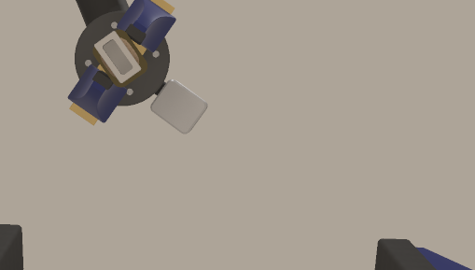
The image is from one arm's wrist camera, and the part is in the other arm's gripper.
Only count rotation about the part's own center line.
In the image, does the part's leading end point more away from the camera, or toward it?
toward
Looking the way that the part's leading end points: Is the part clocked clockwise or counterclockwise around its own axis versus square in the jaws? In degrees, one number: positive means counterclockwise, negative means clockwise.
20
